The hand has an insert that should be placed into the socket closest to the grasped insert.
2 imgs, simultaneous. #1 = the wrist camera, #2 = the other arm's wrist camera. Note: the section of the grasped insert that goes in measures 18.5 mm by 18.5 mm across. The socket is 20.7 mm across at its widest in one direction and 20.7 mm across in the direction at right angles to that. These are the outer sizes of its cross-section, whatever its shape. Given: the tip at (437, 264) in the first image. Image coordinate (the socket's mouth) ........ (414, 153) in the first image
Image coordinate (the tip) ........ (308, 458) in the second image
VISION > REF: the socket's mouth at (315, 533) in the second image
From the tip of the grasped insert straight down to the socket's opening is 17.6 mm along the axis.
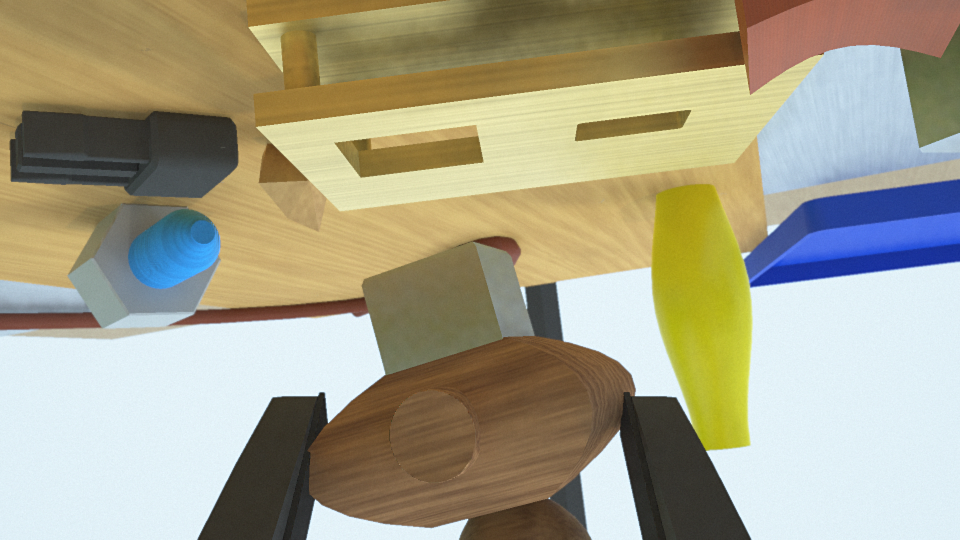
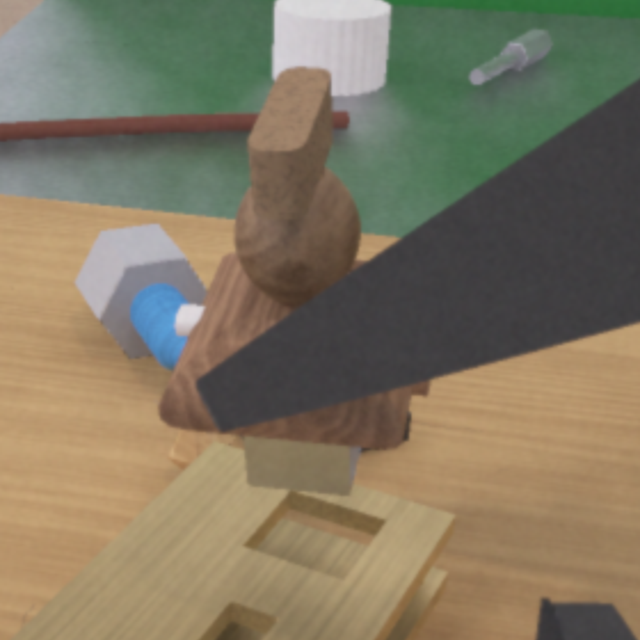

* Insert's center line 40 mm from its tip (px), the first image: (511, 522)
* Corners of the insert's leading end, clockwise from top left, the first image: (363, 279), (472, 241), (505, 251), (408, 284)
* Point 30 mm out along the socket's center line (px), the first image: (433, 345)
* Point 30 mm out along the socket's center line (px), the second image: (324, 397)
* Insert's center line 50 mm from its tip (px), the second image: (296, 220)
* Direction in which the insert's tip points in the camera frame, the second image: [0.06, 0.76, 0.65]
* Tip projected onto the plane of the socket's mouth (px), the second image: (304, 535)
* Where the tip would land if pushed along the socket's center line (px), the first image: (426, 154)

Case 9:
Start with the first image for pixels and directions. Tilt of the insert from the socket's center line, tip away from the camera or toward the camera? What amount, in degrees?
0 deg

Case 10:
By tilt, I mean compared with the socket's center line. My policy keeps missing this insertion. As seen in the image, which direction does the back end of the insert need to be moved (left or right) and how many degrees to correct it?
Left, 10 degrees

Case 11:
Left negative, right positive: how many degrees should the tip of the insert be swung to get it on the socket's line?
10°

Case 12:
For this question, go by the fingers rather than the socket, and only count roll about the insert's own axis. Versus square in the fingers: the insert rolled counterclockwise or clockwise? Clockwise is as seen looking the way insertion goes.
Counterclockwise

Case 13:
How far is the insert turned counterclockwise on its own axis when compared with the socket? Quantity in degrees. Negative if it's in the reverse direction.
+15

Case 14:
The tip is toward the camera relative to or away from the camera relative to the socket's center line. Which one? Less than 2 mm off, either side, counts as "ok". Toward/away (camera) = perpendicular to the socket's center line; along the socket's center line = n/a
ok

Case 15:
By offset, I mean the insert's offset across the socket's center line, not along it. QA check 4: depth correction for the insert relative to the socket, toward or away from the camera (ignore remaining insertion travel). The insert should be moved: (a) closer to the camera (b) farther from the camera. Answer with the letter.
a
